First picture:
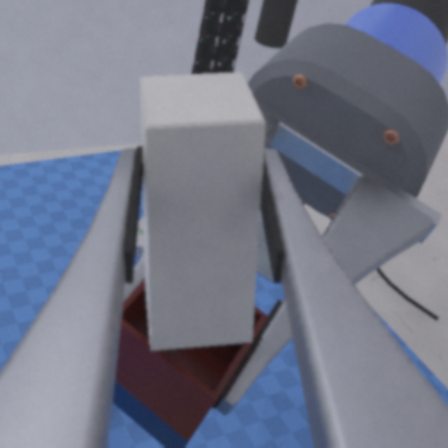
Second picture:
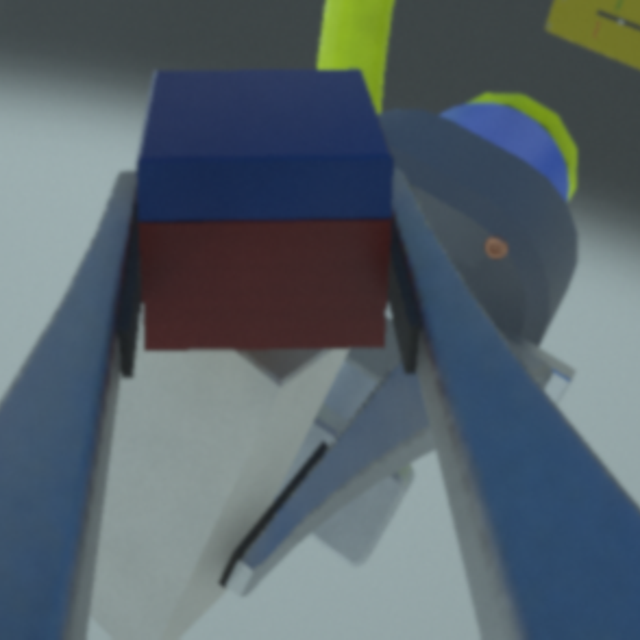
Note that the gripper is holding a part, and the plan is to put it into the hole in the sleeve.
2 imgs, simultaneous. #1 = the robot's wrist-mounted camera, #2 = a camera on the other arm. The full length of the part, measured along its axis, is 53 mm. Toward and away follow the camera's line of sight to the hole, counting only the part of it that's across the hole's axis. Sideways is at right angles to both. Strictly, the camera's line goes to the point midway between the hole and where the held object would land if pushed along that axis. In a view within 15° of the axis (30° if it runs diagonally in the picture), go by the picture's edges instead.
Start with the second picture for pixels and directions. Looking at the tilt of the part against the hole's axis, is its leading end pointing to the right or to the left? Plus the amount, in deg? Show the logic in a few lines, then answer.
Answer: Leading end at (261, 307)
50 mm back along its center line: (142, 568)
If it were straight, that would be at (260, 592)
The difference has a component of 118.7 px to the left
At about 6.63 px/mm, that's 118.7 / 6.63 = 17.9 mm
Its back end leans asin(17.9 / 50) = 21° that way, so its leading end points to the right
=> right, 21°
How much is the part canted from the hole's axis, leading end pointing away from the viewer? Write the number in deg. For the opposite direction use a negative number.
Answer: -1
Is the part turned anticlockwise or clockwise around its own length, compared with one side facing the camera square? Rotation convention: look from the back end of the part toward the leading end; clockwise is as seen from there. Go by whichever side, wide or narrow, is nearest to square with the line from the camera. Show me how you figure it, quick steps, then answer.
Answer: Across its leading end, its midline runs from (205, 265) to (320, 352)
Square to the camera, that would run from (194, 274) to (329, 340)
So it's rolled about 20° anticlockwise
=> anticlockwise
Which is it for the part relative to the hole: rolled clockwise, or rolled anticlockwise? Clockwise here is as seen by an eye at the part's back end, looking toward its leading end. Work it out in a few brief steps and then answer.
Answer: Across its leading end, its midline runs from (205, 265) to (320, 352)
Matched to the hole, that would run from (190, 285) to (330, 328)
So it's rolled about 36° anticlockwise
=> anticlockwise
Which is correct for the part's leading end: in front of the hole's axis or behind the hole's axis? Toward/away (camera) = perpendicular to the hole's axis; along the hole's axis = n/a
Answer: behind
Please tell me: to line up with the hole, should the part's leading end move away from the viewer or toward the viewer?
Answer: toward
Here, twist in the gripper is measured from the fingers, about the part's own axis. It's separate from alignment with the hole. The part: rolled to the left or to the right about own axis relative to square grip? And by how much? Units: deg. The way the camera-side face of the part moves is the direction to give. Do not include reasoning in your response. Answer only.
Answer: left, 6°
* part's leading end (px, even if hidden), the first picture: (195, 310)
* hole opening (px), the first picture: (193, 315)
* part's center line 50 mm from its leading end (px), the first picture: (198, 108)
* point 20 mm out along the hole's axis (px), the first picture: (224, 259)
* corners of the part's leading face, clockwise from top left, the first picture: (147, 281), (232, 275), (249, 341), (153, 350)
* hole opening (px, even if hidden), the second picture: (261, 284)
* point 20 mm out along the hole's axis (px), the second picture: (260, 411)
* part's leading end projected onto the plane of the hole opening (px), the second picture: (261, 271)
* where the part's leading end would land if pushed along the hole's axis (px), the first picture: (187, 325)
